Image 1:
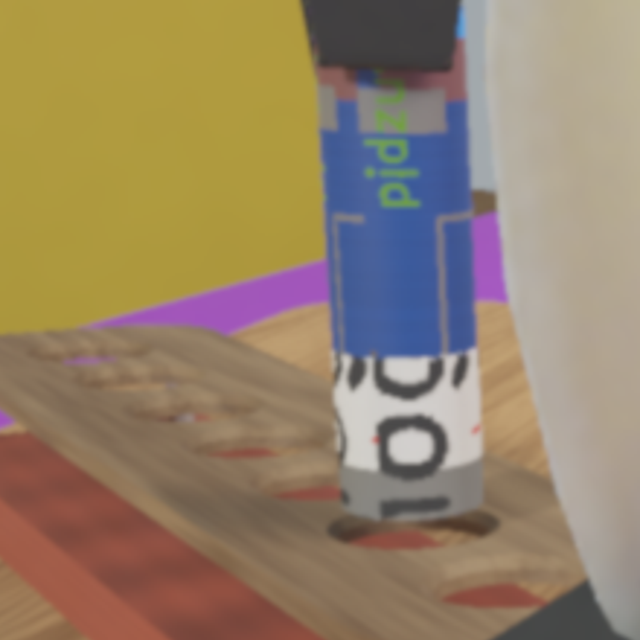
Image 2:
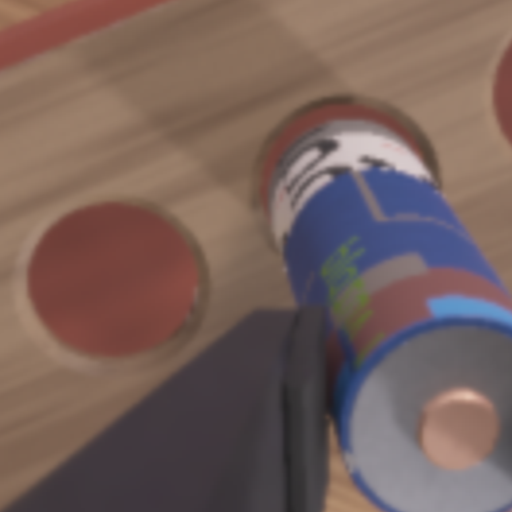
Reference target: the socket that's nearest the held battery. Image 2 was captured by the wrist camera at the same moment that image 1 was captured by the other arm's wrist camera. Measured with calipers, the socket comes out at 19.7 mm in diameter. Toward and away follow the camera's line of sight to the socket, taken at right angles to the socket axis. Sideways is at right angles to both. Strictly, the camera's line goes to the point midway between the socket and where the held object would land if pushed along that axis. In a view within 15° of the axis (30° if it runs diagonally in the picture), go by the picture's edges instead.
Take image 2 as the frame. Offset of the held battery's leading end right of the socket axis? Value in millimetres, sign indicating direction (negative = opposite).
-0.3
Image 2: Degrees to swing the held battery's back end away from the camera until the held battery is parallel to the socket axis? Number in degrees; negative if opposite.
0
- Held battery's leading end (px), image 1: (413, 504)
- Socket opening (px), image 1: (414, 526)
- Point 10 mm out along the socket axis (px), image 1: (411, 453)
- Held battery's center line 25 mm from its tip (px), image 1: (404, 319)
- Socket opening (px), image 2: (346, 189)
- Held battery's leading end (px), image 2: (347, 196)
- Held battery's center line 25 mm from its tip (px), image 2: (379, 264)
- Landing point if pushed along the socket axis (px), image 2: (343, 189)
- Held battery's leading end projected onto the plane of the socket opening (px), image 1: (414, 525)
